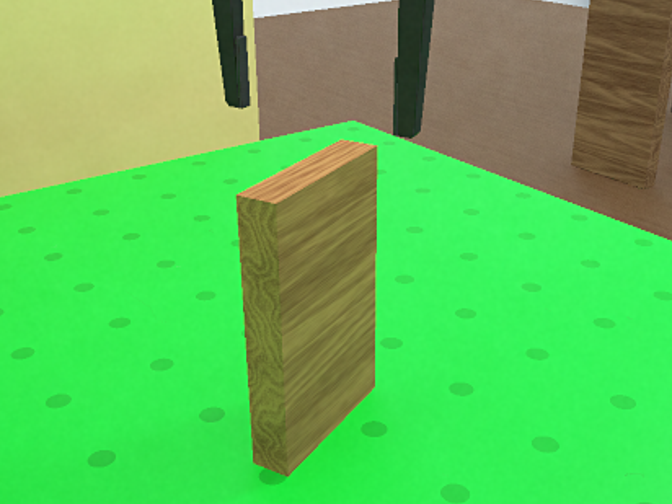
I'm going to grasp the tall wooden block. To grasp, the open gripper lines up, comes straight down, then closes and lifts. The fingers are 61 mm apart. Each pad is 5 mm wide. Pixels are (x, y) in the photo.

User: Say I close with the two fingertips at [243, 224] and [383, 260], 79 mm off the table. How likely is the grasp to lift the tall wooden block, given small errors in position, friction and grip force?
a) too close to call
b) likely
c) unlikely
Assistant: b
